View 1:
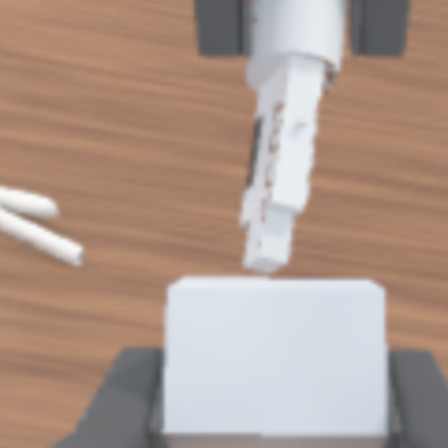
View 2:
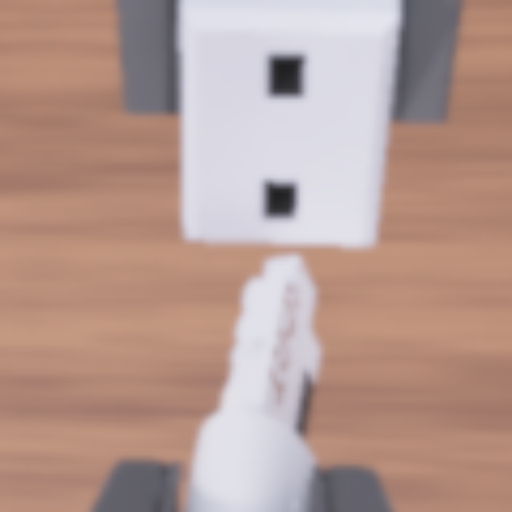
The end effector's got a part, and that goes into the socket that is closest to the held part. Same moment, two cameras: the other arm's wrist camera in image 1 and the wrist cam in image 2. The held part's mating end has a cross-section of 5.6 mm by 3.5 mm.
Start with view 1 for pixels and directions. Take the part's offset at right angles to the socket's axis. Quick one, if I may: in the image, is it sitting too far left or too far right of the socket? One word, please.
left
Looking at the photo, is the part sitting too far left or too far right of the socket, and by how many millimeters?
Too far left, 1.4 mm
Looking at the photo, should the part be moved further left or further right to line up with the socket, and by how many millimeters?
Further right, 1.4 mm
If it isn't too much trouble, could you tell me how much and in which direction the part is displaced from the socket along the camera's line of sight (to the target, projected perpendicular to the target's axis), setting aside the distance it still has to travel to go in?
1.2 mm away from the camera
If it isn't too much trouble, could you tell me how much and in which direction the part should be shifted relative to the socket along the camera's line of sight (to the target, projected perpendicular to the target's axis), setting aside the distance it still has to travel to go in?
1.2 mm toward the camera
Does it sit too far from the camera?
Yes.
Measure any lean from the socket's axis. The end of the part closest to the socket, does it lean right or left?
It leans left.
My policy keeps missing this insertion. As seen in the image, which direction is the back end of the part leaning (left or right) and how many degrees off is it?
Right, 7 degrees
